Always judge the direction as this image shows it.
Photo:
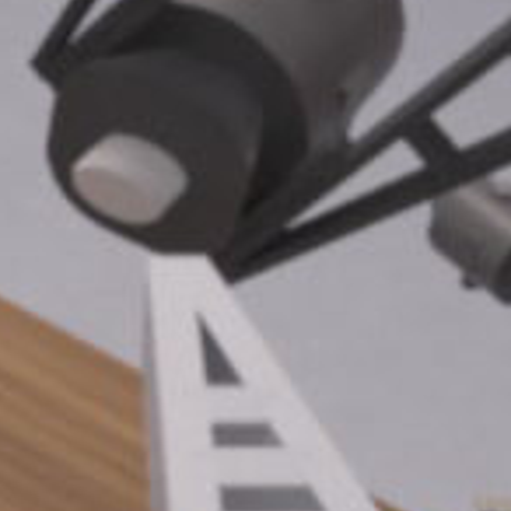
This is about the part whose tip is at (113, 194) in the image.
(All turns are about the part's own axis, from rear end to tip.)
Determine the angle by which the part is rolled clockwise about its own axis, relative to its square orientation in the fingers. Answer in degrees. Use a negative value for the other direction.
-30
